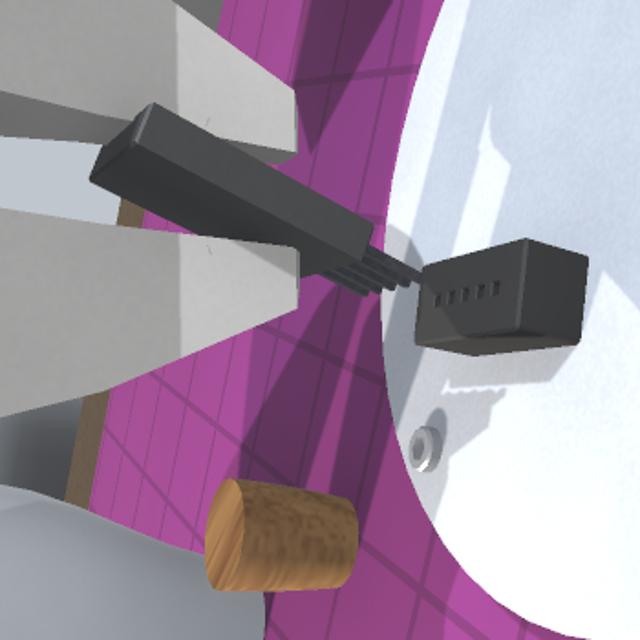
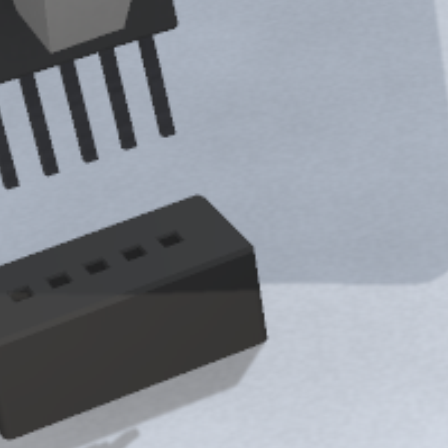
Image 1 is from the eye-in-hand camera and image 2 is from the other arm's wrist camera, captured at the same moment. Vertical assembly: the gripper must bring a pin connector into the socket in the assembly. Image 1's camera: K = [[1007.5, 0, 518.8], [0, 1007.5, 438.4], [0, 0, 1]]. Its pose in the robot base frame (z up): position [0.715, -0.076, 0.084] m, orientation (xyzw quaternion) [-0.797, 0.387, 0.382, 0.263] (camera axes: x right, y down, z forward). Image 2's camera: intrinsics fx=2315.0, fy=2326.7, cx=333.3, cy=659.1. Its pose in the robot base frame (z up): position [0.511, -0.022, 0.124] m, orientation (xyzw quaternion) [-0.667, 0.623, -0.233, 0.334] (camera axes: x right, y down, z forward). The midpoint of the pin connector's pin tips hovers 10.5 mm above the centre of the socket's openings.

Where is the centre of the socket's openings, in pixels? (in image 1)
(464, 294)

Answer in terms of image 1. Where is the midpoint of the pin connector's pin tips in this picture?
(394, 287)

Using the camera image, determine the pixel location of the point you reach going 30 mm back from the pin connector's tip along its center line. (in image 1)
(156, 164)

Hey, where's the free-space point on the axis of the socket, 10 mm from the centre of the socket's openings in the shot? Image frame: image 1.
(395, 278)

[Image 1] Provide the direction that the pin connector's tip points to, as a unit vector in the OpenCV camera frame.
[0.76, 0.34, 0.55]

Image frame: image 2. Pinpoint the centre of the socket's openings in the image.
(96, 266)

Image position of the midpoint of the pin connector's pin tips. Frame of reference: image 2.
(90, 160)

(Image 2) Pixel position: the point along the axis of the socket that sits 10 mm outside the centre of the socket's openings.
(74, 162)

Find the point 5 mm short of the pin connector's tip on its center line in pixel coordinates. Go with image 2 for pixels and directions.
(75, 101)

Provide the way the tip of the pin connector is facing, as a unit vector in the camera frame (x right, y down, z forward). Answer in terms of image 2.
[0.19, 0.85, 0.49]

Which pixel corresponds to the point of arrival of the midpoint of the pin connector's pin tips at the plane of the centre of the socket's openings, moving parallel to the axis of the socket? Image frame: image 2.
(112, 269)

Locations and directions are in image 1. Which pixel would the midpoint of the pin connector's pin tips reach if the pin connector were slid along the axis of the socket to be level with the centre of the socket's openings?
(467, 304)

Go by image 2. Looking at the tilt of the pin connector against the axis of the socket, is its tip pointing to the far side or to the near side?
Near side

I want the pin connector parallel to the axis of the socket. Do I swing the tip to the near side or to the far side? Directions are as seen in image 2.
Far side

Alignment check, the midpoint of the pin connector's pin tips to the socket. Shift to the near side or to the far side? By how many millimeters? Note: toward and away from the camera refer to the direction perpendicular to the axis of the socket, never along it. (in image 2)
Far side, 1.0 mm

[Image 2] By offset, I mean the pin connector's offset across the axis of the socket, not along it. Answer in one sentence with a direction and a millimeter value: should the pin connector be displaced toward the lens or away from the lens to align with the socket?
It should be displaced 1.0 mm away from the lens.

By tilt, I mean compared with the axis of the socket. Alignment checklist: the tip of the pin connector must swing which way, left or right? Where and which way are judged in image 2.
left

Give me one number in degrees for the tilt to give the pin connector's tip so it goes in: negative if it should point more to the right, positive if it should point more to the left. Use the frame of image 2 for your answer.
+3°

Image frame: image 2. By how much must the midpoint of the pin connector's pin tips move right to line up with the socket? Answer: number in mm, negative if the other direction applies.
-1.3

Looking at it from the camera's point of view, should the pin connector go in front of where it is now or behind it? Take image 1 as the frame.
behind
